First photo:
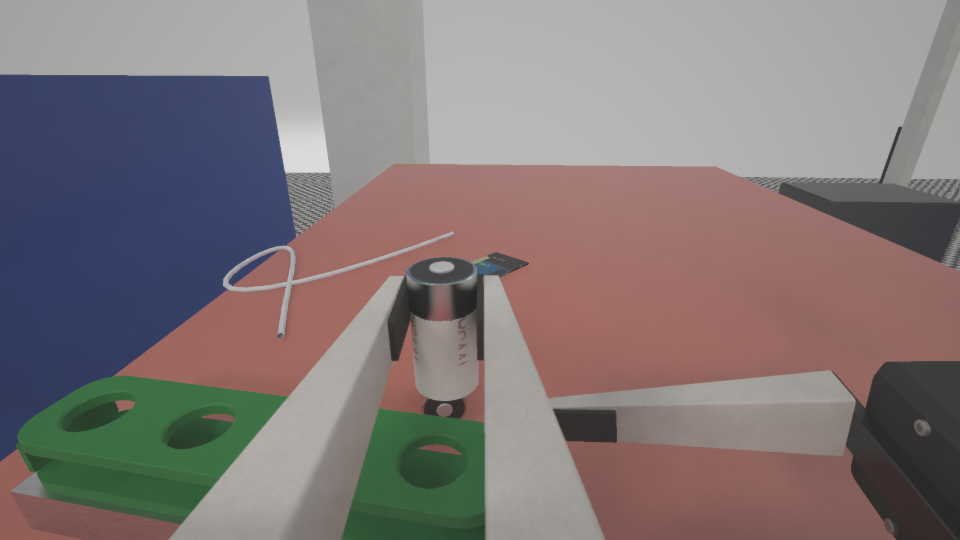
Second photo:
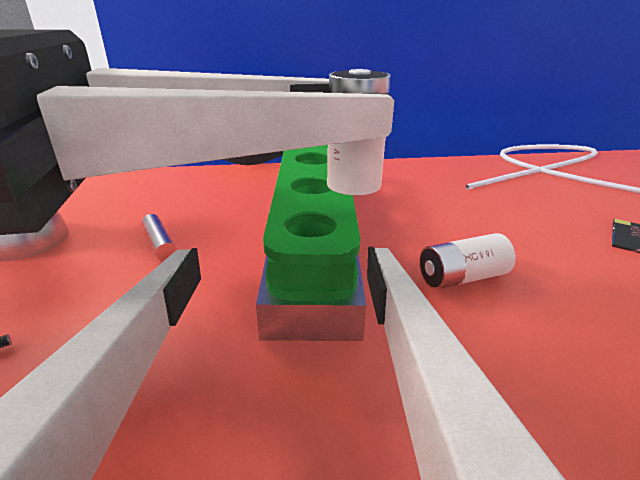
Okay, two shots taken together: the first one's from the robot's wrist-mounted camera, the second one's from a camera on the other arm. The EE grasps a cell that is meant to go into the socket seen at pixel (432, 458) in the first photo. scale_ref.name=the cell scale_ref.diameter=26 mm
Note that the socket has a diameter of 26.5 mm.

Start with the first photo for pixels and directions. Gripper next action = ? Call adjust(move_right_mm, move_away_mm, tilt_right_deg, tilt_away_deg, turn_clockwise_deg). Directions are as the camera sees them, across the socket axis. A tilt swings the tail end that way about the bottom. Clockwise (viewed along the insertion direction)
adjust(-7.2, -19.5, 1, 0, 0)
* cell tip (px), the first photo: (447, 380)
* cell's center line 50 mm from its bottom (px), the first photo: (441, 269)
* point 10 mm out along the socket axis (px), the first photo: (431, 438)
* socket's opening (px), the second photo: (311, 223)
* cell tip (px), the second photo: (354, 185)
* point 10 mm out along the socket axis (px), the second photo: (311, 205)
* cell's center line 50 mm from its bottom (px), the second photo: (359, 73)
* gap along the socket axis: 21.7 mm
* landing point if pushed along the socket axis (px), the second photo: (351, 224)
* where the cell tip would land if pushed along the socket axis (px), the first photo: (448, 422)
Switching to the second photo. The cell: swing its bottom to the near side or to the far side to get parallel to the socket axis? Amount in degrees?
0°
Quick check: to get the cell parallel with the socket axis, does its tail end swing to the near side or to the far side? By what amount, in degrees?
0°
